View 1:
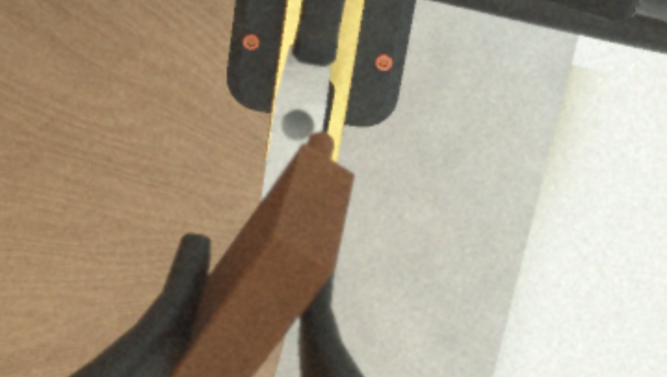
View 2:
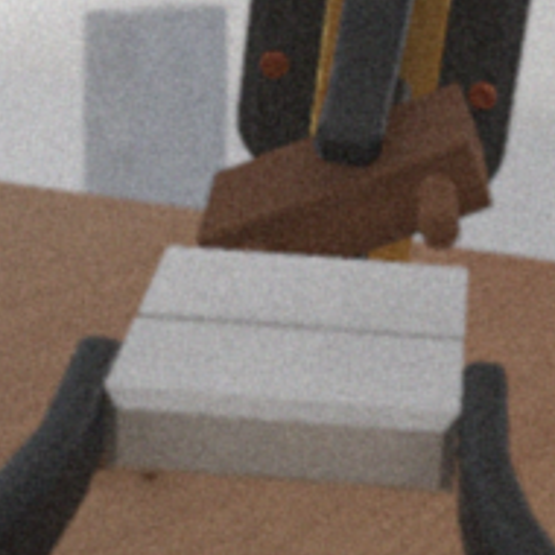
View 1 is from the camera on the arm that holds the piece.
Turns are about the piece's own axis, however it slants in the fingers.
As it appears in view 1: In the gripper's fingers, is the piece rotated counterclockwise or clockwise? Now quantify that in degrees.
Clockwise, 29°
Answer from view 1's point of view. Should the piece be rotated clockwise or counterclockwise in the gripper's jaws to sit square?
Counterclockwise
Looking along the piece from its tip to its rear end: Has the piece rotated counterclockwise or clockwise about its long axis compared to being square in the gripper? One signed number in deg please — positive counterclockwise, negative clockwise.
29
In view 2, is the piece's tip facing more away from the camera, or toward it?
Toward
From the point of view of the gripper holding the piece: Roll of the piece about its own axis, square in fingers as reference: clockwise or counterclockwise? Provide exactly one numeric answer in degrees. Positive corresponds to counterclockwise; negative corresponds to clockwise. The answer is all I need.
-29
